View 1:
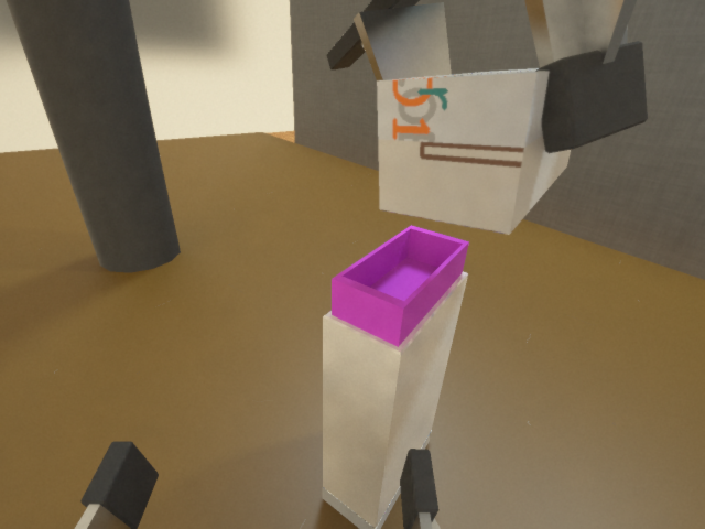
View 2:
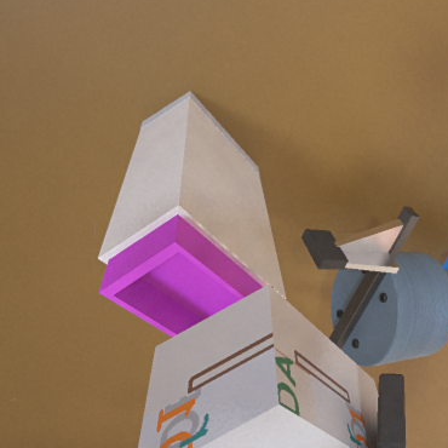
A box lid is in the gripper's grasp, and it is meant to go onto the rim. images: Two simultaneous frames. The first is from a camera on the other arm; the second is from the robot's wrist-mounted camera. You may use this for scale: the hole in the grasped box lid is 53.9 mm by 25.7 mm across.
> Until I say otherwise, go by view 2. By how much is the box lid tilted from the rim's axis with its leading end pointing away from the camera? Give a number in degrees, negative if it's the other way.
-5

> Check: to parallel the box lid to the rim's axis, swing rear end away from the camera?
no

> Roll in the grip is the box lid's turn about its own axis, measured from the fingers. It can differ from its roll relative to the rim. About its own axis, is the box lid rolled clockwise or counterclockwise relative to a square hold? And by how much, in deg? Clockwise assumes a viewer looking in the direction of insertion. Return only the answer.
counterclockwise, 26 degrees

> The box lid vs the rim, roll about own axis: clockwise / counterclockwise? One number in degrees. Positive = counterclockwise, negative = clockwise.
-2

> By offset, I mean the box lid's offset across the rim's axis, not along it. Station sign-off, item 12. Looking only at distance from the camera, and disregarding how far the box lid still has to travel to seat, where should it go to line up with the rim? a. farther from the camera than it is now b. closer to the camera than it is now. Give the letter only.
a

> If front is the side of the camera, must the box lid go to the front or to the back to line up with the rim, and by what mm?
To the back, 7.7 mm.
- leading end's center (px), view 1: (485, 186)
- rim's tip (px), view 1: (408, 258)
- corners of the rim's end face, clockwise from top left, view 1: (331, 278), (411, 225), (469, 242), (403, 308)
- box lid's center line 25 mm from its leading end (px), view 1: (498, 76)
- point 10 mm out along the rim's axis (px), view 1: (411, 230)
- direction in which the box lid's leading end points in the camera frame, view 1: [0.06, 0.88, 0.47]
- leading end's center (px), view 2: (282, 365)
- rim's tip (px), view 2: (203, 313)
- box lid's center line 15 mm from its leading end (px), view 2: (288, 426)
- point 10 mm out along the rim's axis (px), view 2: (203, 339)
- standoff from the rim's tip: 30.0 mm
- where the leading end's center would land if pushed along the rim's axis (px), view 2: (268, 283)
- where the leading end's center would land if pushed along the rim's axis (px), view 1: (462, 284)
